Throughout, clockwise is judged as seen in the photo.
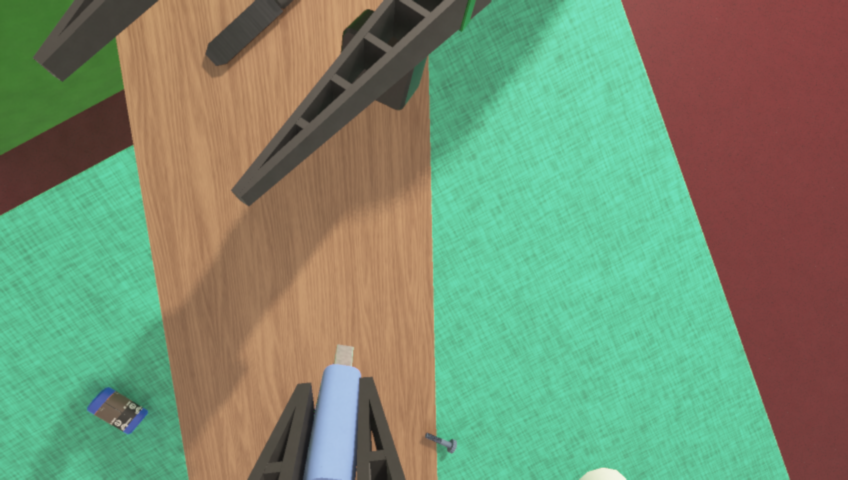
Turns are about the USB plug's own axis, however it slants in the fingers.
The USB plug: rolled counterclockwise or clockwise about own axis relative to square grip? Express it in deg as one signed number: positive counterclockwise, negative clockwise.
-16

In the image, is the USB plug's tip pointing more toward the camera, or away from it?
Away

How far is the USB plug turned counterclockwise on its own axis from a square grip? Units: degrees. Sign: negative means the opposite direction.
-16
